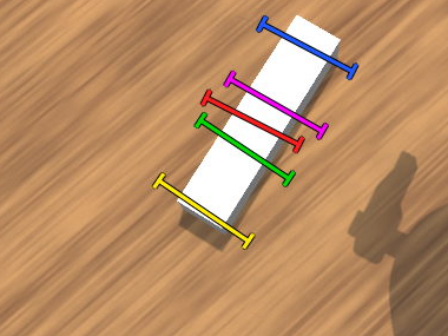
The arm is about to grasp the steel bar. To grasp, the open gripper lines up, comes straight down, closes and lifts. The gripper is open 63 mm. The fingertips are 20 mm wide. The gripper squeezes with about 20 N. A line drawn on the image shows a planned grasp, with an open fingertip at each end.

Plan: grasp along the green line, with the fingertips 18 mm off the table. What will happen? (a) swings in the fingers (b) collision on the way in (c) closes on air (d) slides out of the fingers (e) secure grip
e
